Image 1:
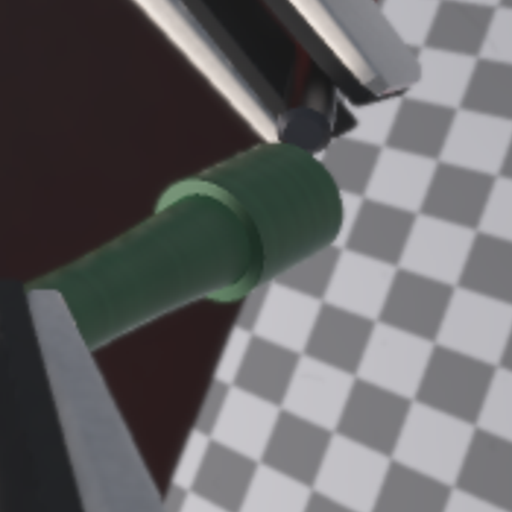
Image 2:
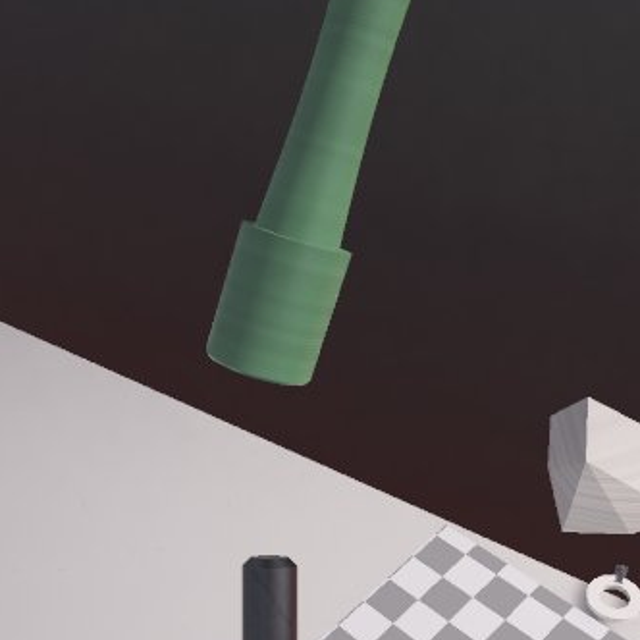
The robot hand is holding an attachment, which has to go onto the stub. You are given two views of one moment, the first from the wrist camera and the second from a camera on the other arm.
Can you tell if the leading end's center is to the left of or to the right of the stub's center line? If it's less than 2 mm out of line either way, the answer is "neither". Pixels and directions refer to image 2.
neither
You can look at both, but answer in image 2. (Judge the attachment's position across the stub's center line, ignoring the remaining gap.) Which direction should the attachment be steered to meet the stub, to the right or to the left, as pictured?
It should be steered to the right.
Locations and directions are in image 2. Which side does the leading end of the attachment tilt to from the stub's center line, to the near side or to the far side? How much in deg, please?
Far side, 20 deg
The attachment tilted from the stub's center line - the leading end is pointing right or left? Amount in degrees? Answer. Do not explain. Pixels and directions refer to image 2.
Left, 17 deg
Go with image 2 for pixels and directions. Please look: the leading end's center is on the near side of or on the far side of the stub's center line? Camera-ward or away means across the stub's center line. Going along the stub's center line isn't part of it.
Near side
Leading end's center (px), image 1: (289, 197)
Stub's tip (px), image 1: (303, 134)
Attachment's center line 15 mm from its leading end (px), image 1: (191, 248)
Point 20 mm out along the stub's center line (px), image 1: (285, 220)
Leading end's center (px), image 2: (257, 366)
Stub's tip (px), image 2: (269, 557)
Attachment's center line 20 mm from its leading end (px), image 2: (321, 157)
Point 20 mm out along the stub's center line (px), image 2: (269, 352)
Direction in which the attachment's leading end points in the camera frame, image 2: [-0.28, 0.91, 0.31]
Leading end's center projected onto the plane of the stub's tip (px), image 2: (257, 557)
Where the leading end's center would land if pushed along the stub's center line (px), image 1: (305, 120)
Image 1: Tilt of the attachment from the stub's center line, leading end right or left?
Right
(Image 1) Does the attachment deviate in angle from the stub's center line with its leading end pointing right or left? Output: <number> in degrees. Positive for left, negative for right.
-26
